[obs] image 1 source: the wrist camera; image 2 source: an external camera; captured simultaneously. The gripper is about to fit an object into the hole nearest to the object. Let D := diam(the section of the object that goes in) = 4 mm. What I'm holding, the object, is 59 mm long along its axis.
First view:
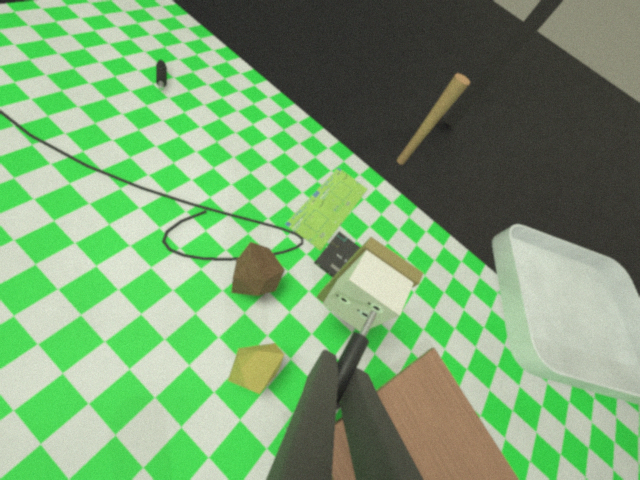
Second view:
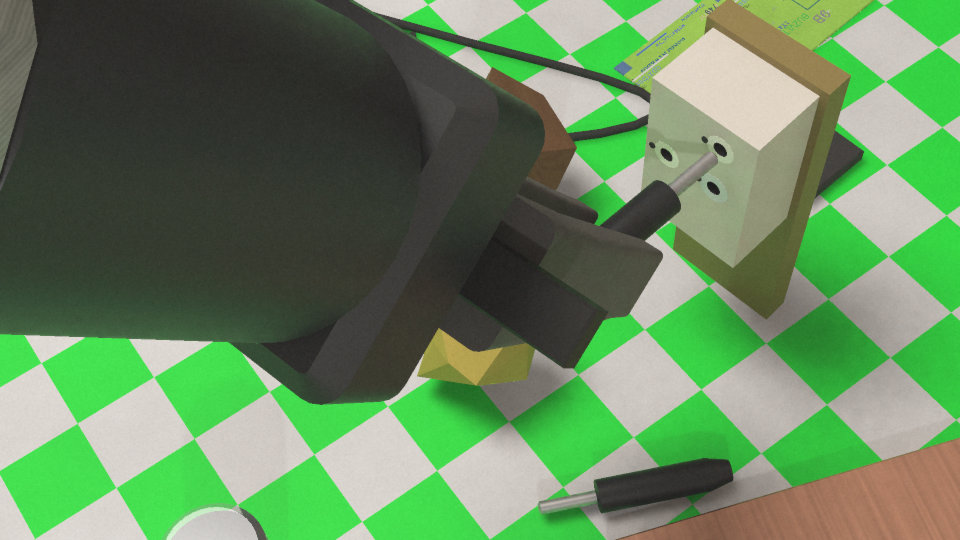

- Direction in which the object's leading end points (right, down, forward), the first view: [0.52, -0.66, 0.54]
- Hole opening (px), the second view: (720, 149)
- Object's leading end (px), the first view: (374, 311)
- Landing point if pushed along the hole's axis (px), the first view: (376, 308)
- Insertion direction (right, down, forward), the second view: [0.71, -0.60, 0.35]
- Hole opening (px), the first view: (376, 308)
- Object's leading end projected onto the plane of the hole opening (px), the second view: (720, 151)
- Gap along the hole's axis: 2.6 mm
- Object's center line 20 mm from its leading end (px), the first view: (359, 340)
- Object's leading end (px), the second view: (713, 156)
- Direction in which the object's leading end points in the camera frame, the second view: [0.73, -0.59, 0.34]
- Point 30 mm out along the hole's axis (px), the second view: (642, 218)
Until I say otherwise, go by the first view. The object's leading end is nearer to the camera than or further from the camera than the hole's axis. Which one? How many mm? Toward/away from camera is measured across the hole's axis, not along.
0.5 mm further
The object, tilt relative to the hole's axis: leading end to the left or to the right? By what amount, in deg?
1.3 degrees right
